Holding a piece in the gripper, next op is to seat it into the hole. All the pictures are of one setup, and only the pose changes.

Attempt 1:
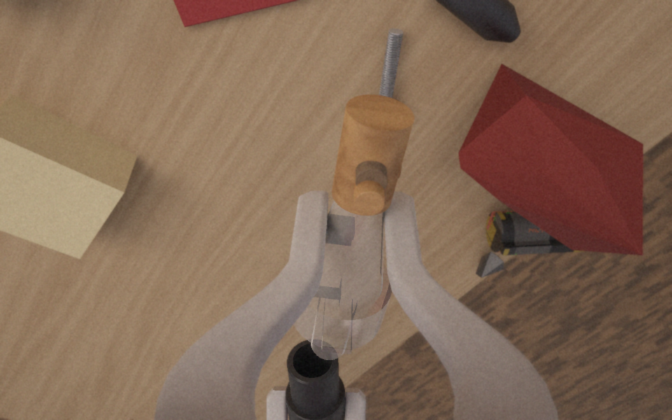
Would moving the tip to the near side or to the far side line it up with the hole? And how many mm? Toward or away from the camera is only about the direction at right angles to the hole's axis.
near side, 1 mm
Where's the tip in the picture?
(328, 344)
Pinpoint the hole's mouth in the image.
(312, 360)

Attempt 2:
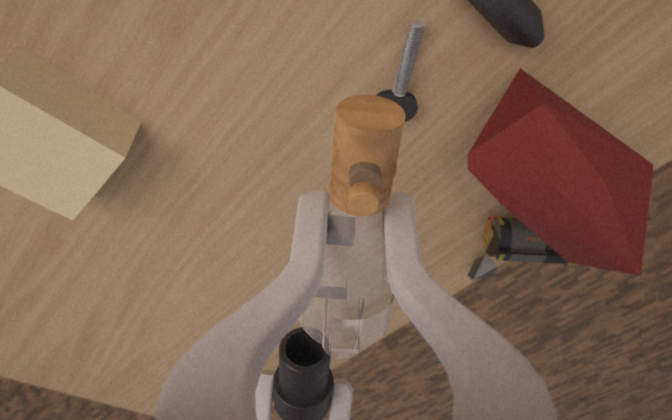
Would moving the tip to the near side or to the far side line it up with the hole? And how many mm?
near side, 1 mm
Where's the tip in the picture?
(339, 344)
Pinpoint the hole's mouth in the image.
(305, 348)
